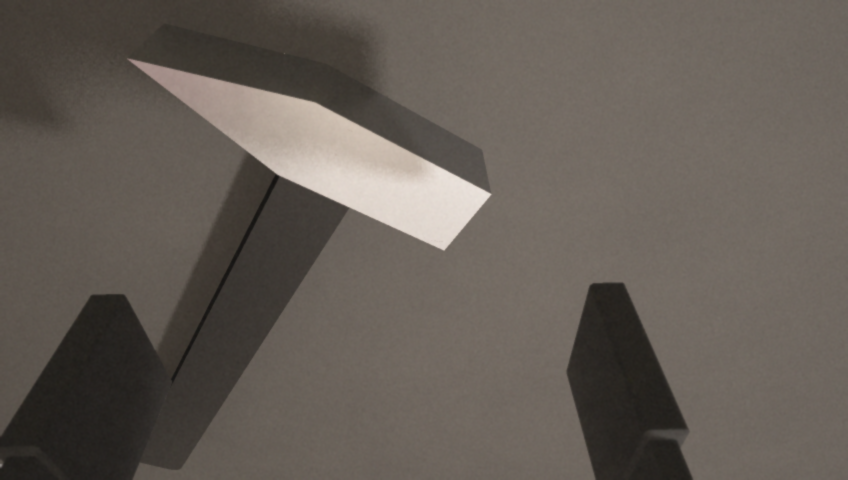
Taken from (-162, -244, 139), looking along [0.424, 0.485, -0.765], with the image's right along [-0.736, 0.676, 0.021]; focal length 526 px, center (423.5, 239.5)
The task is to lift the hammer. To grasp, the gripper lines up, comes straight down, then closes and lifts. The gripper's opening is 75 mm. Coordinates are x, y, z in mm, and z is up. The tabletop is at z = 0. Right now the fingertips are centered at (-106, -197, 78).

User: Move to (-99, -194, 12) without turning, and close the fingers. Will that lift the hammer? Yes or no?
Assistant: Yes

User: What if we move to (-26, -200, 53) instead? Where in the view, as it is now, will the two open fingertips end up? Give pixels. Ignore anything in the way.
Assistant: (24, 392) and (297, 385)

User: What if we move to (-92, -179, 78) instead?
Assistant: (195, 411) and (562, 402)
